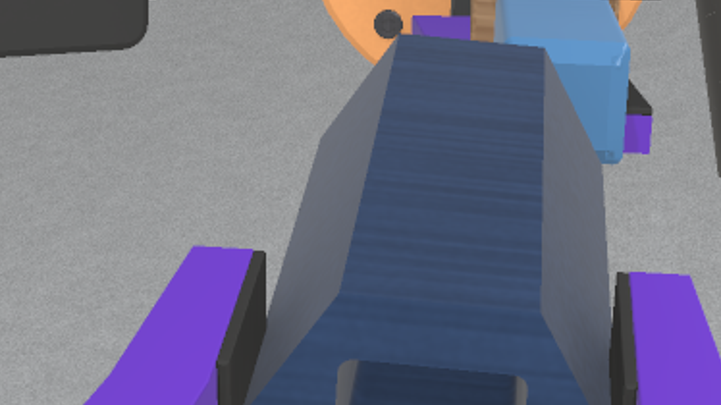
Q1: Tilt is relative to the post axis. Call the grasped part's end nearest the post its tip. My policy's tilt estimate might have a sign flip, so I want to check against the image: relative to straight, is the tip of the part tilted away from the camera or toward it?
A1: The tip is tilted toward the camera.
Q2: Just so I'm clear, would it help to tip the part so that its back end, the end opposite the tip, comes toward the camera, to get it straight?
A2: Yes
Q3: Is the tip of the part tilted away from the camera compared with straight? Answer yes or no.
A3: no
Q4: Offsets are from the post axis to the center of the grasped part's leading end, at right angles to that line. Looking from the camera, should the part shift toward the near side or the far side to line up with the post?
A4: Near side
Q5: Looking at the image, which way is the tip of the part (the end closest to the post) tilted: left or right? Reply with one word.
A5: right
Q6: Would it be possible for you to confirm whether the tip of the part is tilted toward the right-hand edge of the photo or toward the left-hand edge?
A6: It is tilted toward the right-hand edge.
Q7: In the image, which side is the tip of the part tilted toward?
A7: Right
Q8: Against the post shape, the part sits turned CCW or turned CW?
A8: CW
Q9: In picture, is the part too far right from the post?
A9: No
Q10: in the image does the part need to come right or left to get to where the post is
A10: right
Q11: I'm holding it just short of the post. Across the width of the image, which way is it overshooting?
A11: To the left.
